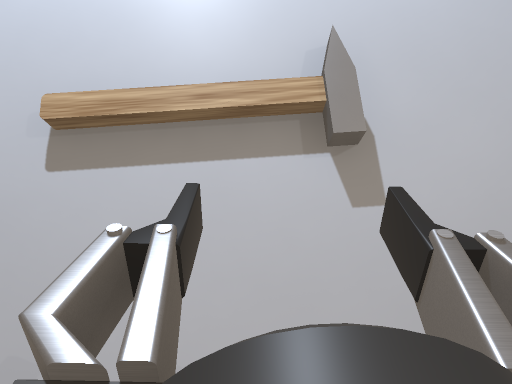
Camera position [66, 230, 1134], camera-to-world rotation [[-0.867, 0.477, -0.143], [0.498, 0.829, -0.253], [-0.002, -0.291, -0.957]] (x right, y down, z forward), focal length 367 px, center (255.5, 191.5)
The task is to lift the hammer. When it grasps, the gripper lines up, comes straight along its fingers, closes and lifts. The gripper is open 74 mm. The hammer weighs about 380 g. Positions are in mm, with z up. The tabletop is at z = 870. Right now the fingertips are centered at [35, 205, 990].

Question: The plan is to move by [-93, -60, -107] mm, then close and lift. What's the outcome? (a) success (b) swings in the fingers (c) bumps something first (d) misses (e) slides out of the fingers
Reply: a

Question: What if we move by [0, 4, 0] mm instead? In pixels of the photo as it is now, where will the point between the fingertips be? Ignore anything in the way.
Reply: [297, 216]

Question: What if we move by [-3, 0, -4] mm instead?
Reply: [298, 207]

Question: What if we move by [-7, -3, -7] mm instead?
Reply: [301, 198]

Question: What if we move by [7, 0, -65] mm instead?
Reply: [271, 242]

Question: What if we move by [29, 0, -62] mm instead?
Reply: [237, 261]

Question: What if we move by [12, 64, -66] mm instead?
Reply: [325, 352]

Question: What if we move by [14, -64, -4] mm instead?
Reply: [190, 108]

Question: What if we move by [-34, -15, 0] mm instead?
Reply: [341, 139]
